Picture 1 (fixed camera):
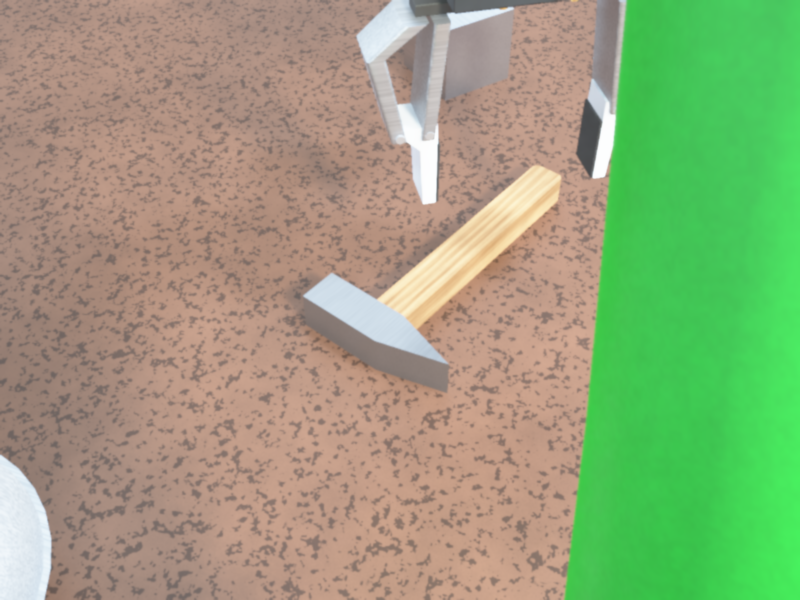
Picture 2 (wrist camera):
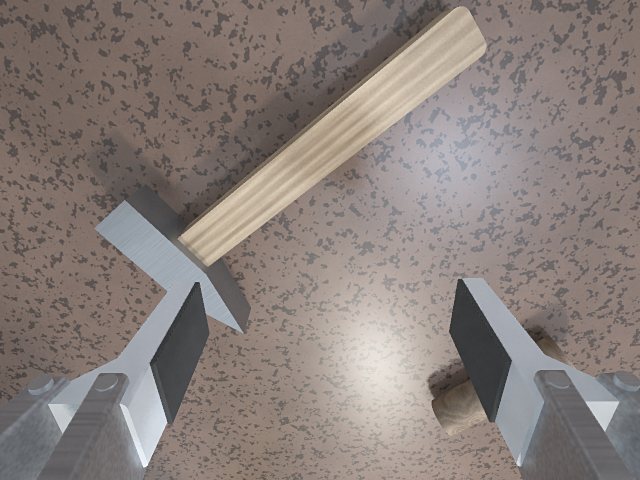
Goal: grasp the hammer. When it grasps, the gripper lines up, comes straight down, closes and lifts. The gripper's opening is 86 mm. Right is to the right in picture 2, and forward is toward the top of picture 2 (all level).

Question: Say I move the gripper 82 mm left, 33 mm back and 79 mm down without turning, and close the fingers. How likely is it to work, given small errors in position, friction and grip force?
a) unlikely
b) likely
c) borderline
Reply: b

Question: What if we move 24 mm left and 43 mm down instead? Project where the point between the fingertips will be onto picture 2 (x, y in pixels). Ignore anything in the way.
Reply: (274, 248)

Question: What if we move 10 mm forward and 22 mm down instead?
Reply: (328, 250)

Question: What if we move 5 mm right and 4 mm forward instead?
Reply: (342, 297)
